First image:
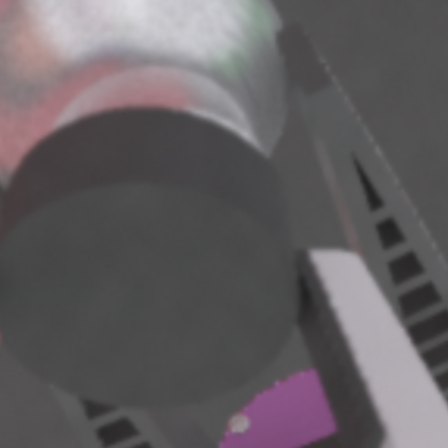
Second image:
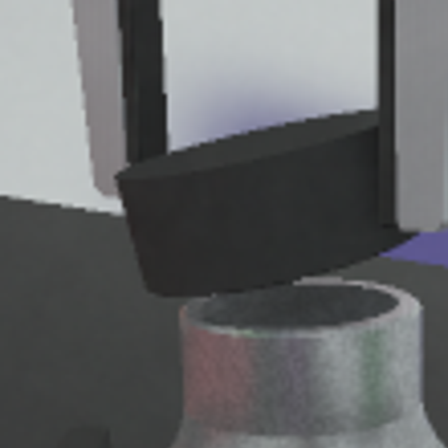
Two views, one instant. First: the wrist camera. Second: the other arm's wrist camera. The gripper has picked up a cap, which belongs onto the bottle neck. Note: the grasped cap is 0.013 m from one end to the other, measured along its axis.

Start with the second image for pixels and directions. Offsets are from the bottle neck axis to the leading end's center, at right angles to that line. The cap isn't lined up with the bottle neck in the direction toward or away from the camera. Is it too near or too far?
Too far
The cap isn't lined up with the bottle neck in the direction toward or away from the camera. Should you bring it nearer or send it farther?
Nearer
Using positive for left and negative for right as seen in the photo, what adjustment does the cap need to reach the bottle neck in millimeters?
-1.4 mm
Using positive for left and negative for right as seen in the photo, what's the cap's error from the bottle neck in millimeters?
+1.4 mm
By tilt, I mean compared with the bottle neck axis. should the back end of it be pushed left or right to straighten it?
right
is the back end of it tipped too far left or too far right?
left
